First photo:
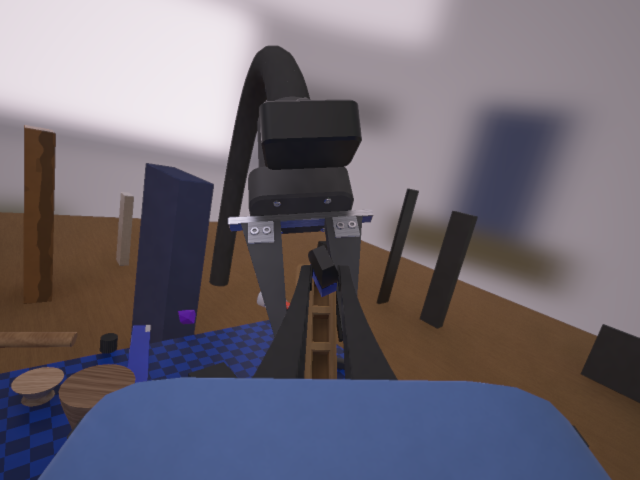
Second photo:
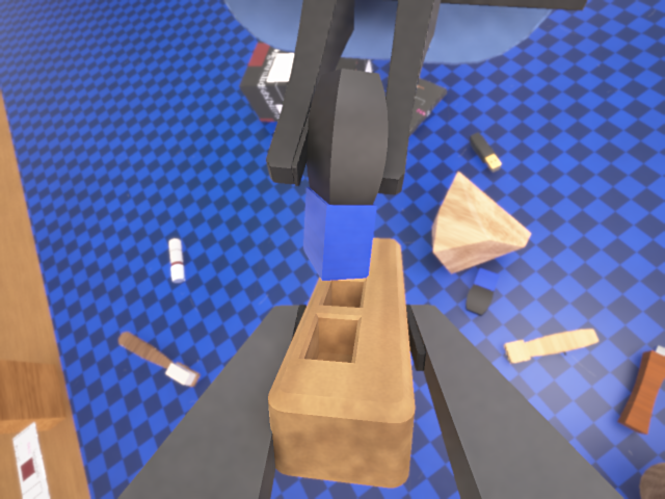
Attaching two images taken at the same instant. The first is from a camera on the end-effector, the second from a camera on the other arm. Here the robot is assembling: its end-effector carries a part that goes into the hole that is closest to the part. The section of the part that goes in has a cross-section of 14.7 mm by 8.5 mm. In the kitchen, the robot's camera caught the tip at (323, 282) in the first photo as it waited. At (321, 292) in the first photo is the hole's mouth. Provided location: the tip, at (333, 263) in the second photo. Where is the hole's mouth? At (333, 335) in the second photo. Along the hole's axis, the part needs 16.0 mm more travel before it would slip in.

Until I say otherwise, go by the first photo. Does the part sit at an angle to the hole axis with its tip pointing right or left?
Right
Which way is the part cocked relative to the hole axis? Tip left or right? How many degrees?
Right, 4°
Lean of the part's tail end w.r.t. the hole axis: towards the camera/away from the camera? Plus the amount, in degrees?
Towards, 1°
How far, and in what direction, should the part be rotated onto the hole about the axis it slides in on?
25 degrees clockwise
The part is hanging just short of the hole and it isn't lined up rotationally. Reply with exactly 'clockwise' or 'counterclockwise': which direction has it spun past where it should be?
counterclockwise
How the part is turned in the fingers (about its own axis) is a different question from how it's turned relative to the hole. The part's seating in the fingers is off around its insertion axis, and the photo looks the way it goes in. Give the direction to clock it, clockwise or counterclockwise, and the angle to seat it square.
clockwise, 25°
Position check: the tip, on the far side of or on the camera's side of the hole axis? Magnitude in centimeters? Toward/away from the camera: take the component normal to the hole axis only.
Far side, 0.02 cm
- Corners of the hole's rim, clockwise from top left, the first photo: (314, 280), (329, 281), (329, 305), (313, 305)
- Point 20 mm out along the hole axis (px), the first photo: (324, 280)
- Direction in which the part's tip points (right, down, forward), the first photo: [0.01, 0.47, 0.88]
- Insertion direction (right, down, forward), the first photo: [-0.06, 0.48, 0.88]
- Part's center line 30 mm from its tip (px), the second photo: (346, 94)
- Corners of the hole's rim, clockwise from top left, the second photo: (318, 314), (358, 317), (351, 360), (303, 356)
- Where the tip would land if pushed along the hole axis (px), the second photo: (333, 335)
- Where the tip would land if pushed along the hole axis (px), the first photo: (321, 292)
